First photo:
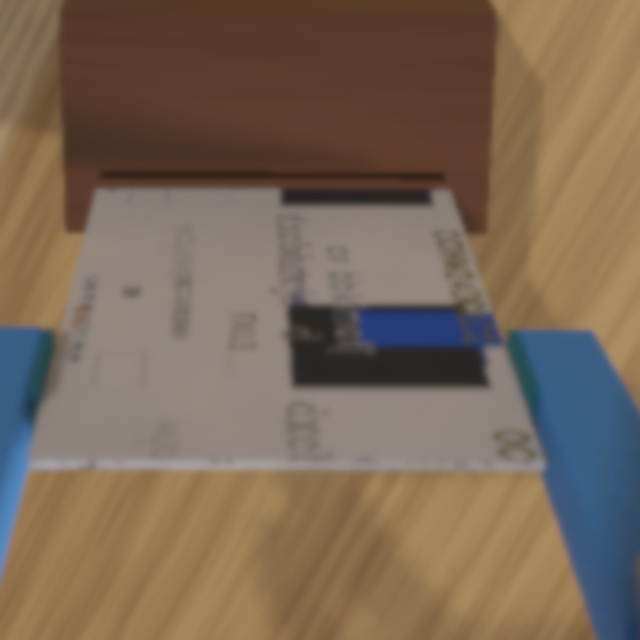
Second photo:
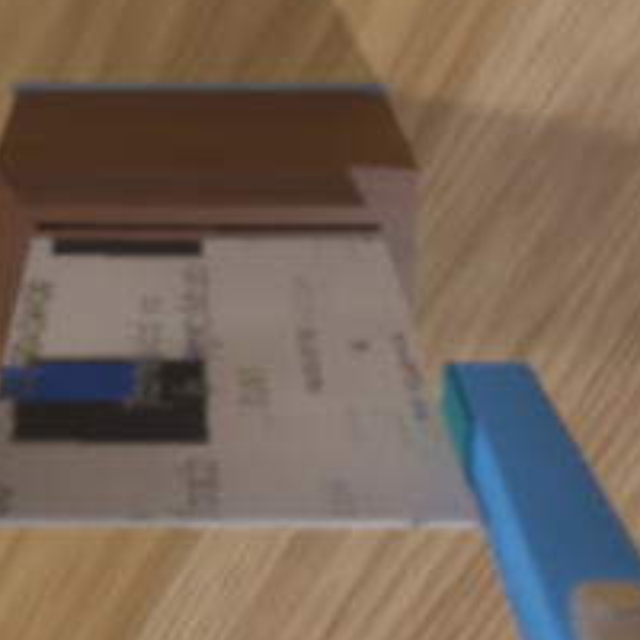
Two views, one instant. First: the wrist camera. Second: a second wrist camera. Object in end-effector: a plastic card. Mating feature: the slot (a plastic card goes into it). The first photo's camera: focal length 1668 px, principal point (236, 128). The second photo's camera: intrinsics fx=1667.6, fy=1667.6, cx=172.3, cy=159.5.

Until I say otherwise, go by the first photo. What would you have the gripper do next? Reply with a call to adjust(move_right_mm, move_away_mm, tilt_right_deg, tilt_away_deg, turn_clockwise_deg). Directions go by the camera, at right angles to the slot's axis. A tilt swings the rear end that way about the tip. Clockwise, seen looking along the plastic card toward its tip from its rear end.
adjust(0.1, -0.1, 0, 0, 0)
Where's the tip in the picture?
(273, 191)
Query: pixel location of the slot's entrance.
(272, 175)
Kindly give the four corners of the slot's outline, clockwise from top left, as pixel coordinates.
(106, 171), (438, 172), (438, 180), (106, 178)
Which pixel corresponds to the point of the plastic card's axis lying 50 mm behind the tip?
(279, 324)
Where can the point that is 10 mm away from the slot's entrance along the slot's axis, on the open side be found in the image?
(273, 197)
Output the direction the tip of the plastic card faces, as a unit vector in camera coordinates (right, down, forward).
[0.01, -0.30, 0.95]
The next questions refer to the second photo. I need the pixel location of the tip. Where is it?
(208, 241)
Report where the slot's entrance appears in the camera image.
(207, 227)
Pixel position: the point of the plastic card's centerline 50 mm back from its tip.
(214, 379)
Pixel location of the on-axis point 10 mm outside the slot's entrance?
(208, 249)
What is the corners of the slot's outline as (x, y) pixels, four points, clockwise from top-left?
(42, 222), (373, 224), (373, 231), (42, 230)
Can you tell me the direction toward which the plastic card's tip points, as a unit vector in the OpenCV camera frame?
[0.01, -0.30, 0.95]
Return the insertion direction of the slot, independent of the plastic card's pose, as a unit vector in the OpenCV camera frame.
[0.01, -0.30, 0.96]
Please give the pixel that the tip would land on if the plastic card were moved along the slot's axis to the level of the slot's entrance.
(208, 226)
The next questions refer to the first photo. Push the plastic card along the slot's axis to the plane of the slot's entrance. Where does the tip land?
(272, 176)
